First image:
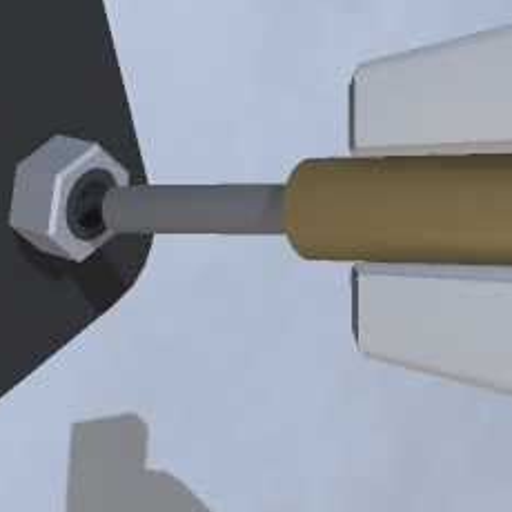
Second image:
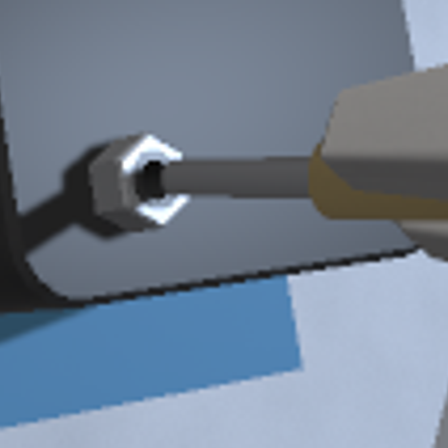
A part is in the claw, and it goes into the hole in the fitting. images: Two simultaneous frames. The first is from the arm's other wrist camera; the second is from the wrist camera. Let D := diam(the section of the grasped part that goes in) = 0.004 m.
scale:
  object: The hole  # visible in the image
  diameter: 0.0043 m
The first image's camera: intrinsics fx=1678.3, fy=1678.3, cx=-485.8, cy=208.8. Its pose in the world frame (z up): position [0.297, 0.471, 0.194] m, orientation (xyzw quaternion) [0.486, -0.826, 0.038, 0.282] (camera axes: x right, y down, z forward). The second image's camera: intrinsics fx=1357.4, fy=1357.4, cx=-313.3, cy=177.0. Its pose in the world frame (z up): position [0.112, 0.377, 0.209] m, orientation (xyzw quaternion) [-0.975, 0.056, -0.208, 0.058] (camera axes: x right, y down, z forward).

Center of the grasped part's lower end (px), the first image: [111, 209]
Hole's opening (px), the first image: [92, 204]
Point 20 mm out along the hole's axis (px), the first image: [300, 259]
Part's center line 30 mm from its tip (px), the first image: [474, 209]
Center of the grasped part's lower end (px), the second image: [169, 177]
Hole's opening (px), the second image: [156, 179]
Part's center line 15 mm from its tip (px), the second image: [302, 177]
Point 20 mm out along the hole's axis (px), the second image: [309, 150]
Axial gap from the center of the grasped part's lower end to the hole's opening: 2.0 mm
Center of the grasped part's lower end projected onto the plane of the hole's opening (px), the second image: [155, 180]
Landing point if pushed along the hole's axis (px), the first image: [92, 204]
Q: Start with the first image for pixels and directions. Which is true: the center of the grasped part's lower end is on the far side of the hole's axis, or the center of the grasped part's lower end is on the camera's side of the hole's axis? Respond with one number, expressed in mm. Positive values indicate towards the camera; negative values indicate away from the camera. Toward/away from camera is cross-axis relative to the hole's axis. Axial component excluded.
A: -0.1
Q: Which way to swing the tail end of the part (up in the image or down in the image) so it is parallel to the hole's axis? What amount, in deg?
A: Down, 12.4 deg
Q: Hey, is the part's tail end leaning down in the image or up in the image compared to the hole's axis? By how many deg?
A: Up, 12.4 deg
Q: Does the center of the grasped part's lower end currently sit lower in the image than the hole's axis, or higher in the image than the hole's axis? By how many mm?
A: 0.0 mm
